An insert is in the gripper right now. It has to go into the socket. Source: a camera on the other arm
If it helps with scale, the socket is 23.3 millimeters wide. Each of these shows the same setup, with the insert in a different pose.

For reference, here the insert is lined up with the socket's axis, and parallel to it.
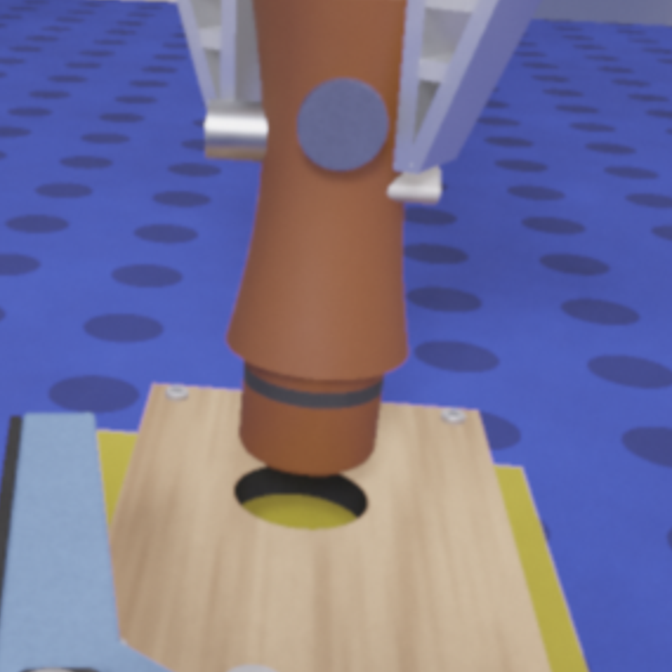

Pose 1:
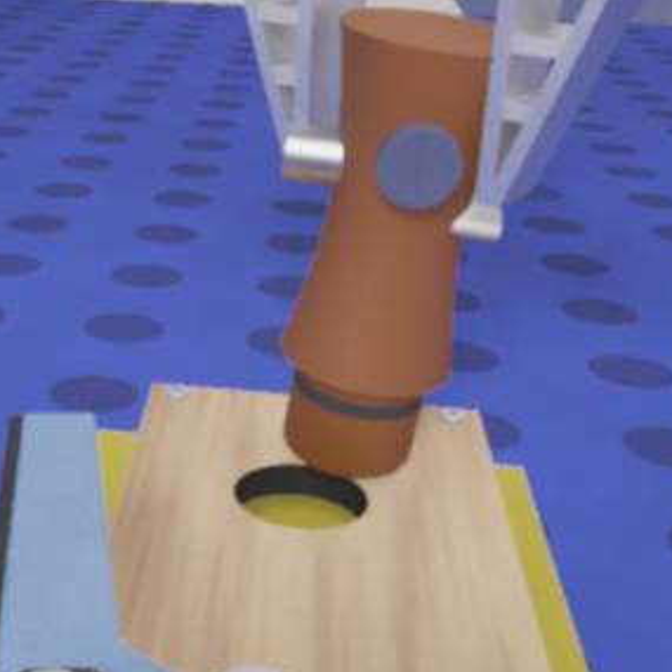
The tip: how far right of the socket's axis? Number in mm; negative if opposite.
+6.7
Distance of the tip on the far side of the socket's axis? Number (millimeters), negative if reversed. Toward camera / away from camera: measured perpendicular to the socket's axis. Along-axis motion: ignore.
+14.2
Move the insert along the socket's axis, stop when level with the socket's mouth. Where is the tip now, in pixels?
(342, 462)

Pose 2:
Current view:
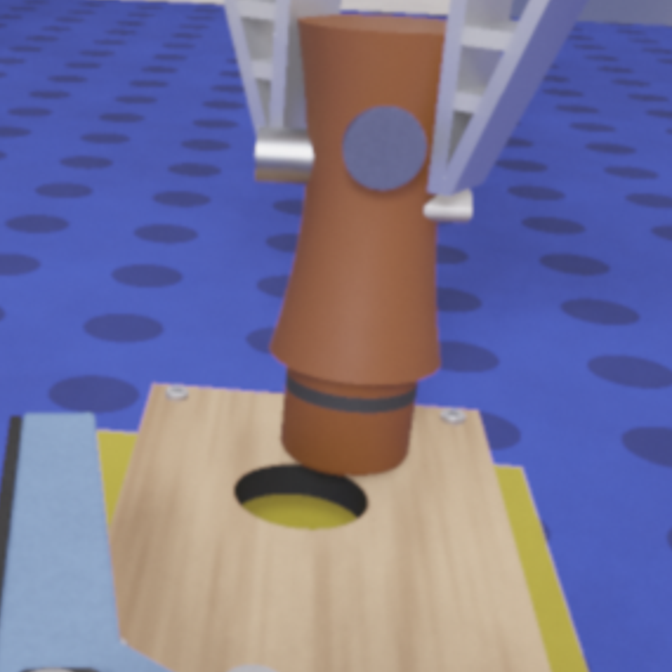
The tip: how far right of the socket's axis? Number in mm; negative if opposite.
+6.5
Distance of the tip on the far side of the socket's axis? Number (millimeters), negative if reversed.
+13.8
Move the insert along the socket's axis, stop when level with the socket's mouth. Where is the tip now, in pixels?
(341, 463)

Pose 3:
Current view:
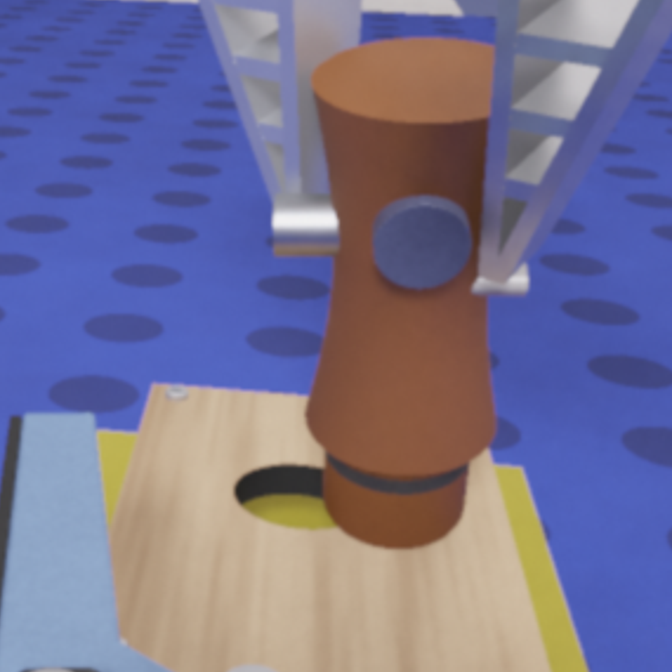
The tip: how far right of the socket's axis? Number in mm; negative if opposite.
+15.4
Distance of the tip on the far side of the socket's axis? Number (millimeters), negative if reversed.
-3.8
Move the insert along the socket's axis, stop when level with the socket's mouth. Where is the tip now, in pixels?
(390, 517)
